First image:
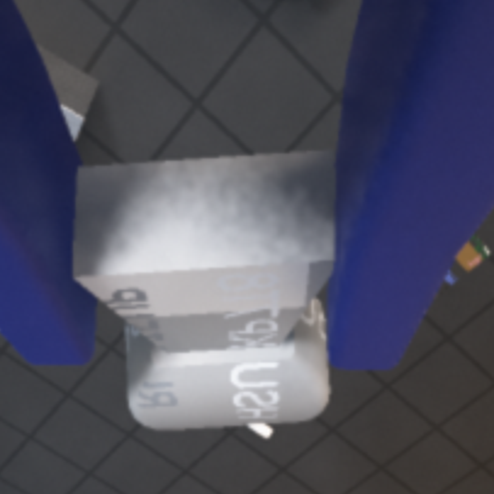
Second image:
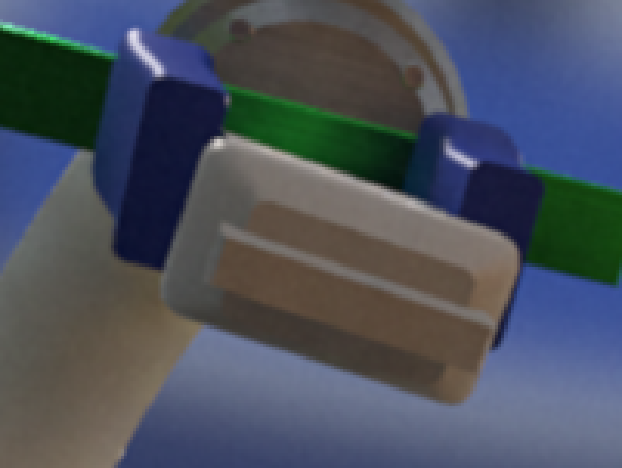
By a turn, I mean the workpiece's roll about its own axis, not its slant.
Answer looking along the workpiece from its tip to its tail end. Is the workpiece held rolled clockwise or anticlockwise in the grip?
Clockwise

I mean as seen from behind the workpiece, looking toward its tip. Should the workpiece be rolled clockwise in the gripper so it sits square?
Yes
